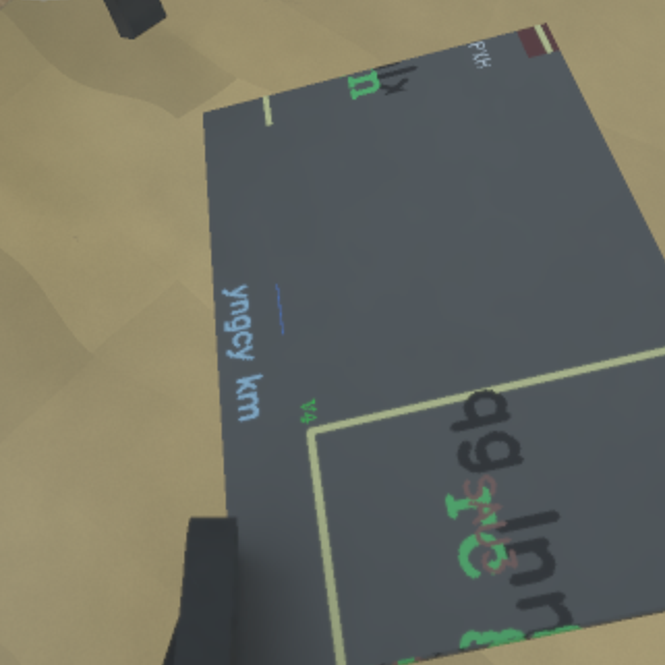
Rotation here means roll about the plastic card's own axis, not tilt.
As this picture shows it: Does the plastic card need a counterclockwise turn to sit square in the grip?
No
